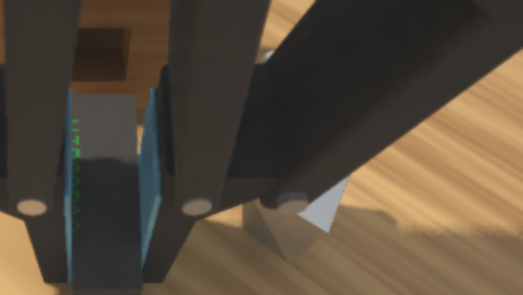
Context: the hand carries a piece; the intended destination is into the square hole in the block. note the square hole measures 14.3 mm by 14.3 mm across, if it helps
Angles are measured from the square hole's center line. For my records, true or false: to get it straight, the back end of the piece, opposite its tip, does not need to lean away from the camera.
True

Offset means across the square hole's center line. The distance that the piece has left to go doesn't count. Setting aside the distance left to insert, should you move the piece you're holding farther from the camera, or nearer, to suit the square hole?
Nearer

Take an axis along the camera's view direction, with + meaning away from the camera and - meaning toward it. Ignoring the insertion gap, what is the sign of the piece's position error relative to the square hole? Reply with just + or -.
+

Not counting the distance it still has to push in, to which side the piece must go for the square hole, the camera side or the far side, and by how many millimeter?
To the camera side, 5 mm.

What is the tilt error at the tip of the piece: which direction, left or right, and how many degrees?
Right, 3°

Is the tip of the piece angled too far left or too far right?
Too far right

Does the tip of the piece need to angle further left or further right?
Further left
